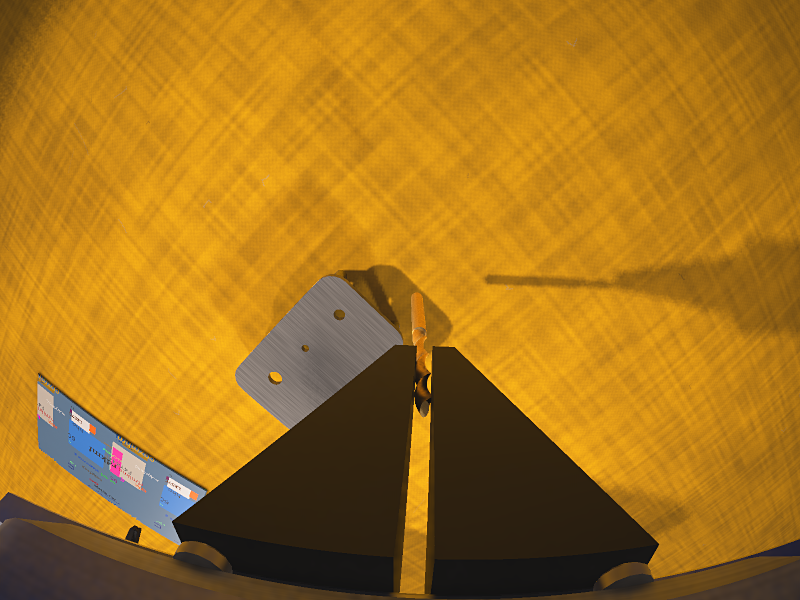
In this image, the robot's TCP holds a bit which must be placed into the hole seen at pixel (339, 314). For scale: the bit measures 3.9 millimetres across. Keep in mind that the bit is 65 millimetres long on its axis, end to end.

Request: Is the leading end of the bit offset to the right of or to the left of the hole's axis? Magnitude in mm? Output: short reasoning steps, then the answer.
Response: Leading end at [416, 297], hole at [339, 314]
Gap along the axis ≈ 7.1 mm
Pushed straight in, it lands at [417, 290]
Its miss has a component of 66.3 px to the right
Scale that way ≈ 2.84 px/mm
Offset = 66.3 / 2.84 = 23.3 mm
Final answer: 23.3 mm right

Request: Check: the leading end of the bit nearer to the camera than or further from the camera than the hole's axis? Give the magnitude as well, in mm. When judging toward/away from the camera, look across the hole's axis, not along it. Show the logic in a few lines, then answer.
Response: Leading end at [416, 297], hole at [339, 314]
Gap along the axis ≈ 7.1 mm
Pushed straight in, it lands at [417, 290]
Its miss has a component of 48.1 px nearer to the camera
Scale that way ≈ 2.65 px/mm
Offset = 48.1 / 2.65 = 18.2 mm
Final answer: 18.2 mm nearer

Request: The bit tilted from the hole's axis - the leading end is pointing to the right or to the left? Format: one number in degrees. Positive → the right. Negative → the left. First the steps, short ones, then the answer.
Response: Leading end at [416, 297]
50 mm back along its center line: [422, 371]
If it were straight, that would be at [409, 370]
The difference has a component of 12.0 px to the right
At about 4.39 px/mm, that's 12.0 / 4.39 = 2.7 mm
Its tail end leans asin(2.7 / 50) = 3° that way, so its leading end points to the left
Final answer: -3
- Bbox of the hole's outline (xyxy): [333, 309, 345, 320]
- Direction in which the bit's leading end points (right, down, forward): [0.01, -0.34, 0.94]
